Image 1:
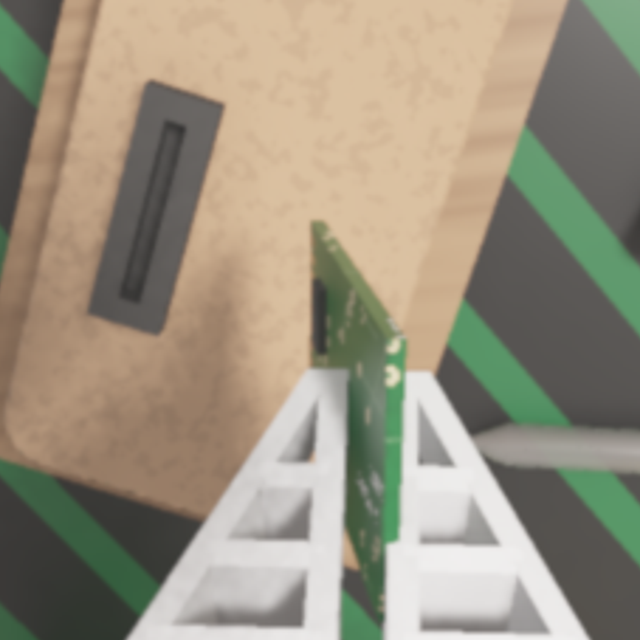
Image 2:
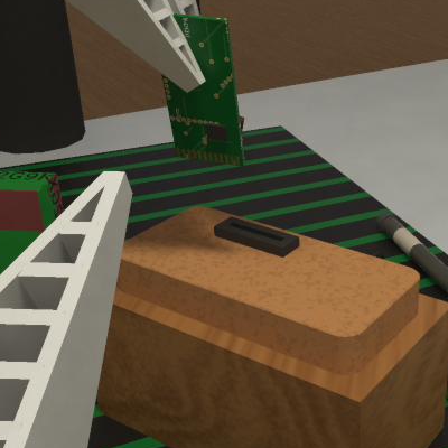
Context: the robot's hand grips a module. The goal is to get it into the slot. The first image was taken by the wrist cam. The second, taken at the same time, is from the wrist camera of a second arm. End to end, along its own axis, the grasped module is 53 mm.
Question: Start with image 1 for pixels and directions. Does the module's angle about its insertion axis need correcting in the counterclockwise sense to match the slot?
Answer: No.
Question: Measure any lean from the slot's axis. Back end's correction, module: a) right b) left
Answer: b
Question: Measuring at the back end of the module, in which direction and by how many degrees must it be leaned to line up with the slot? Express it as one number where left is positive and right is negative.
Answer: +12°
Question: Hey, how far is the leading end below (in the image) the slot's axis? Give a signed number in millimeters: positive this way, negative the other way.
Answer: 4.9
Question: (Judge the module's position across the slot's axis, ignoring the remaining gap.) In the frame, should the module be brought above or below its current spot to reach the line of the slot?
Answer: Above
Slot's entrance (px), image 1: x=151, y=214
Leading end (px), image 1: x=316, y=327
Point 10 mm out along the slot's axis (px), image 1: x=137, y=228
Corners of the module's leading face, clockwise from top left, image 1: x=310, y=219, x=324, y=219, x=321, y=429, x=308, y=430
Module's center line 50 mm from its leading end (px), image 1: x=387, y=475
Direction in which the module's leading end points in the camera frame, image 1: [-0.15, -0.34, 0.93]
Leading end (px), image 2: x=210, y=160
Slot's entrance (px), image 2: x=255, y=231
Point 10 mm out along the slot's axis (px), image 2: x=254, y=208
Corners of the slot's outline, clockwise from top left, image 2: x=227, y=225, x=232, y=222, x=285, y=238, x=280, y=241
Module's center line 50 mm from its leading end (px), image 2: x=189, y=24
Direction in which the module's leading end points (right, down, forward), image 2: [0.01, 0.78, 0.62]
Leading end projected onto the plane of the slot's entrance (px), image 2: x=218, y=260
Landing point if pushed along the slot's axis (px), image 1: x=339, y=250
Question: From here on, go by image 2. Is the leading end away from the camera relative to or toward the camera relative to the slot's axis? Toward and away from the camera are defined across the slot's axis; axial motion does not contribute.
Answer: Toward
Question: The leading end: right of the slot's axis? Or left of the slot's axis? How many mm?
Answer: Left, 14.9 mm
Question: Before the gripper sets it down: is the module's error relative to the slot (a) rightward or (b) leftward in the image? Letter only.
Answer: b
